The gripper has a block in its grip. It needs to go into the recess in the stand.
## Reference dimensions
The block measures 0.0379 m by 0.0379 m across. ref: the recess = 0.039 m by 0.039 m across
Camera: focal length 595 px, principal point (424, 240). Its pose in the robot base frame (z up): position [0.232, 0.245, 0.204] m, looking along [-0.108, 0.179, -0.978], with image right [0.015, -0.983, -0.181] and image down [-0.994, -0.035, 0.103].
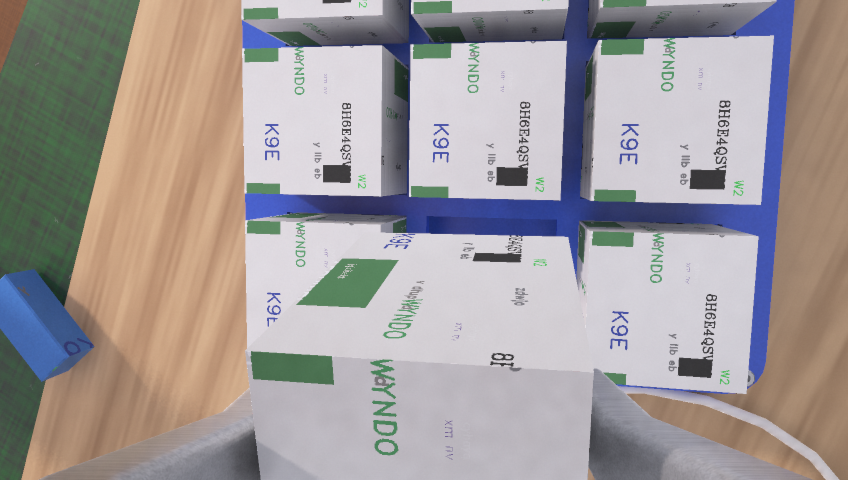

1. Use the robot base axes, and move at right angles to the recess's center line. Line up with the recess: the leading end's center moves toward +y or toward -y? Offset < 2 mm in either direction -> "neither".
neither
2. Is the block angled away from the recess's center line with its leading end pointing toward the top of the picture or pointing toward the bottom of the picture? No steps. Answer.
up
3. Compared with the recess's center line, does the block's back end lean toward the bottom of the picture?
yes
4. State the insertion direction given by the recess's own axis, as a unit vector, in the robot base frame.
[0.00, 0.00, -1.00]
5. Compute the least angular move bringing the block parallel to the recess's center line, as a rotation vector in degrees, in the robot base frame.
[0, 10, 0]
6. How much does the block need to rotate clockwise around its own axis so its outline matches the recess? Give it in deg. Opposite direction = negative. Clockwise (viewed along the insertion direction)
+1
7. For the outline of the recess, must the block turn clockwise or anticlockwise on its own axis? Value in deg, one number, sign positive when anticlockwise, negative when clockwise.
-1
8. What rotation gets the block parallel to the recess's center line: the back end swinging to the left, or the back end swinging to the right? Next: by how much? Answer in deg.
0°
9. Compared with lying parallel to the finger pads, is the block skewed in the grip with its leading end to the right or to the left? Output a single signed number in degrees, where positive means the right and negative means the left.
+9
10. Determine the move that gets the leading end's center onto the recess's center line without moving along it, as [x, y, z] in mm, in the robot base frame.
[-2.4, 0.1, 0.0]
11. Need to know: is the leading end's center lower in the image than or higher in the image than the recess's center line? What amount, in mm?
higher, 2.4 mm
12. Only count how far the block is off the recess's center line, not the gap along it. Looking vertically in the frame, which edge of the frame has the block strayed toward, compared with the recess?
The top edge
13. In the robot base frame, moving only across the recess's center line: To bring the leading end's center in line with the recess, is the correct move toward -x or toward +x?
-x
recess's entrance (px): (488, 282)
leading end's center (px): (464, 328)
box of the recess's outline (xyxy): [424, 216, 557, 349]
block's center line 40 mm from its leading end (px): (430, 455)
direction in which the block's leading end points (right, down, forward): [0.18, -0.28, 0.94]
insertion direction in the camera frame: [0.18, -0.10, 0.98]
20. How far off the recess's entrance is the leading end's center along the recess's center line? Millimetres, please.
Hard to tell from nearly end-on: probably 54 to 73 mm. A look from the side would settle it.
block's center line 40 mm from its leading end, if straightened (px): (428, 404)
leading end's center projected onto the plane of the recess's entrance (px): (489, 274)
